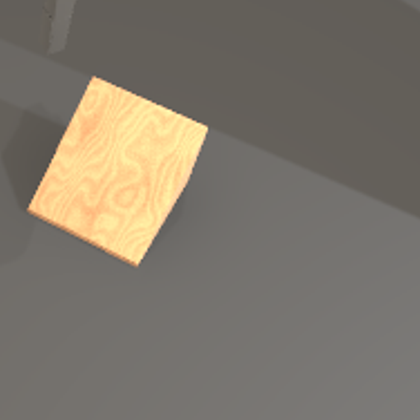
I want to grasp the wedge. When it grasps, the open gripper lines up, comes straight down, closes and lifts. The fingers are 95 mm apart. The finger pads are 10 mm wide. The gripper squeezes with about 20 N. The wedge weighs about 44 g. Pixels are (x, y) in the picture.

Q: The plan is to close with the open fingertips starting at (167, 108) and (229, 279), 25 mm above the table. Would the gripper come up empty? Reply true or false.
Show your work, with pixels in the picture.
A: Way in: clear.
The fingers overlap it by 16 mm from their tips.
They meet a corner or a slope.
That's too steep for friction to hold.
Answer: true
